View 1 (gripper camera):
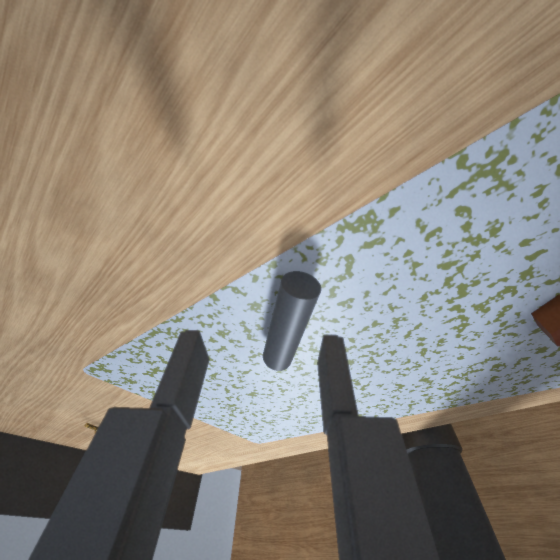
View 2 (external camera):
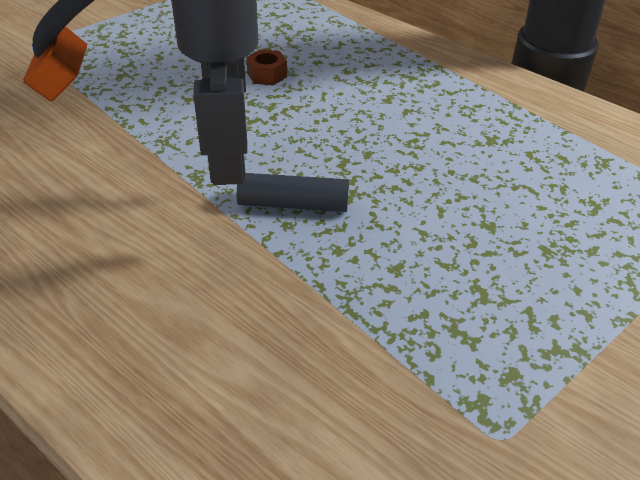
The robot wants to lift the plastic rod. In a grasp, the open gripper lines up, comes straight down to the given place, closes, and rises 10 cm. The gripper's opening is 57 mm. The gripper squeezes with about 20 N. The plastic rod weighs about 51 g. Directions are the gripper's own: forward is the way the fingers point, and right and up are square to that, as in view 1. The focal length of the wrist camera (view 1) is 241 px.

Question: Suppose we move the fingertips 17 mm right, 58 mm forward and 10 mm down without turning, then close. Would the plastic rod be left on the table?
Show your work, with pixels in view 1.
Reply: Open fingertips: (253, 283) and (334, 285)
Their height above the table: 9 mm
Way in: clear.
The fingers overlap it by 19 mm from their tips.
Width at the pads: 29 mm
Once gripped, the pads press on it head-on.
Weight: about 51 g
Center of mass: (287, 326), 41 mm horizontally from the middle of where it's gripped
The pads can hold that.
Answer: No.

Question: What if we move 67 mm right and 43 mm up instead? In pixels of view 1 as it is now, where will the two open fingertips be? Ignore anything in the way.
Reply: (359, 286) and (513, 291)

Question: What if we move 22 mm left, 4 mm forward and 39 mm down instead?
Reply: (183, 374) and (275, 378)
